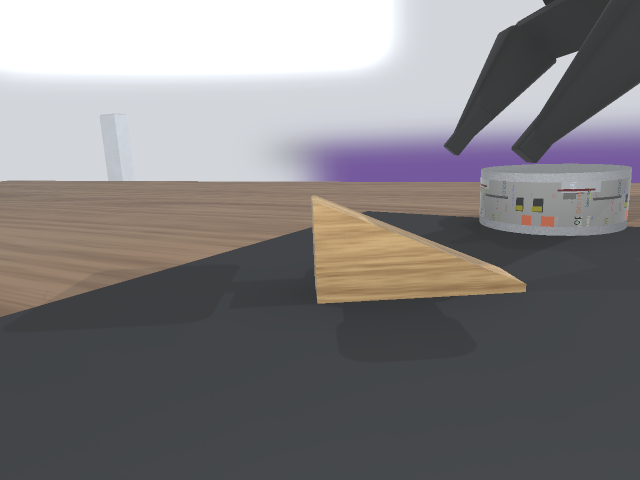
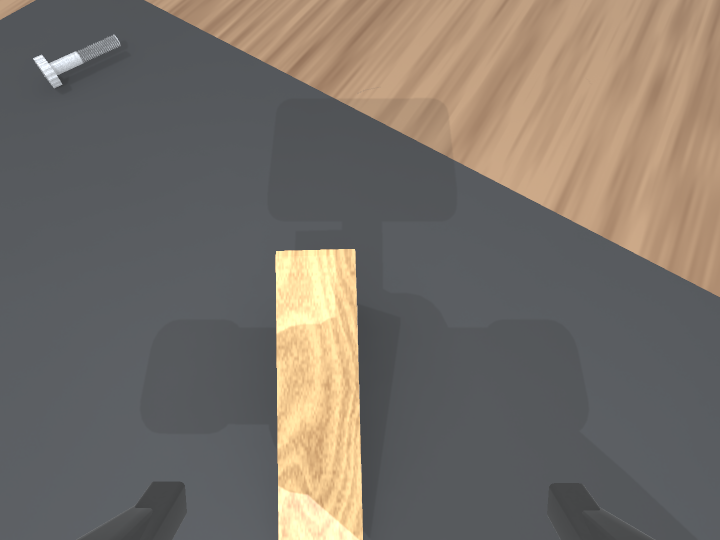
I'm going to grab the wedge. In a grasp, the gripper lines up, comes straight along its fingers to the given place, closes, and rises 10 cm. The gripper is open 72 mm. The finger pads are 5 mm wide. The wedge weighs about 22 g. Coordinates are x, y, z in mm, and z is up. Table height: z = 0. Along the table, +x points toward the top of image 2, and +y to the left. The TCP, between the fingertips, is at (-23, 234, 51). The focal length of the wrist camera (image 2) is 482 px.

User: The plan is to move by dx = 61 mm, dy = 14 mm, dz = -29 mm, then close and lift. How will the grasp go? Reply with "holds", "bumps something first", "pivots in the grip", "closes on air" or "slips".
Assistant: holds

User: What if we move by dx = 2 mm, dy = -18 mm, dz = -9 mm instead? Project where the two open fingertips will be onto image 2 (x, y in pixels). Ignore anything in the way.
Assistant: (284, 492) and (615, 494)
